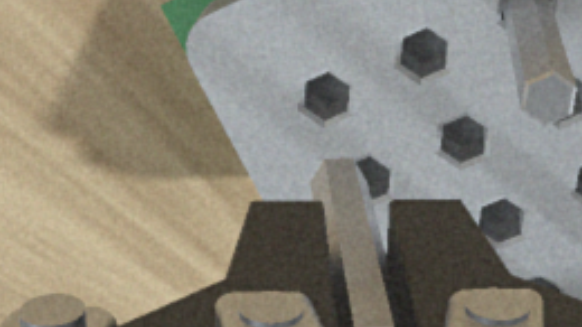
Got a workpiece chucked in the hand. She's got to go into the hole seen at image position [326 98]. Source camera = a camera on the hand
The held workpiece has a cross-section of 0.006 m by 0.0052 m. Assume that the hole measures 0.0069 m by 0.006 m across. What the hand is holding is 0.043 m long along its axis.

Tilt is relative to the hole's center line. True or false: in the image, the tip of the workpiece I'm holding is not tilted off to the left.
False
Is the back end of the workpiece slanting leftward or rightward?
It slants rightward.
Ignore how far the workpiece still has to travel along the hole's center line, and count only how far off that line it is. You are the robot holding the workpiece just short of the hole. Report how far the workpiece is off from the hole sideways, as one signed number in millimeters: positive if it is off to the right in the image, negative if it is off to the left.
+3.4 mm
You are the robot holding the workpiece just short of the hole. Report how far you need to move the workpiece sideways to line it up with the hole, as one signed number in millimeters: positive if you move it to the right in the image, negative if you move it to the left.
-3.4 mm
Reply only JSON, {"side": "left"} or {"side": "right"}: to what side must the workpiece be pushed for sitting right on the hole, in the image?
{"side": "left"}
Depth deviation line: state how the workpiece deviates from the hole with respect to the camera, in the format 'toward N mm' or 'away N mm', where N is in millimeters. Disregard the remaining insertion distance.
toward 3.5 mm
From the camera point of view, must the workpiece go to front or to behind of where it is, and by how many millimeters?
To behind, 3.5 mm
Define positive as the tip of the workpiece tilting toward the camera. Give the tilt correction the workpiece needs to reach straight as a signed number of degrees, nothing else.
5
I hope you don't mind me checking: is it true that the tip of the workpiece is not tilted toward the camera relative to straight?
Yes
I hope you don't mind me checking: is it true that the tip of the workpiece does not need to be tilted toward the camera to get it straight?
No
